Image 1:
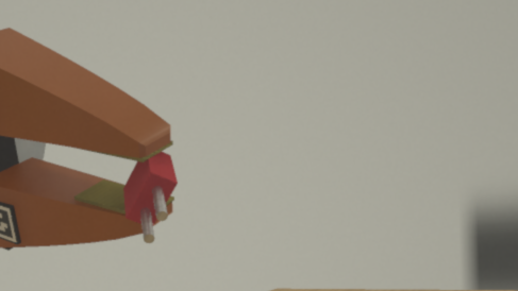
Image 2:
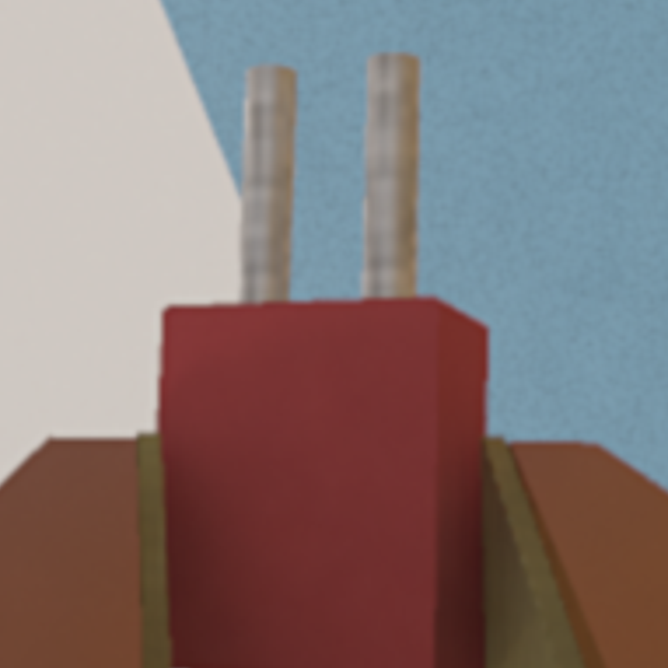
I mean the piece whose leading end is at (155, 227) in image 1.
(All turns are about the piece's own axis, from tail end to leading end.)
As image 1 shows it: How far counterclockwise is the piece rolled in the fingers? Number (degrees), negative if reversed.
-29
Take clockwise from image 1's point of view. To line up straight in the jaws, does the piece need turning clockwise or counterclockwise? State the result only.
Counterclockwise
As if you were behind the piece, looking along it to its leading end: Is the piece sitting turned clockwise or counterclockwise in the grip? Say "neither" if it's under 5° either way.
Counterclockwise
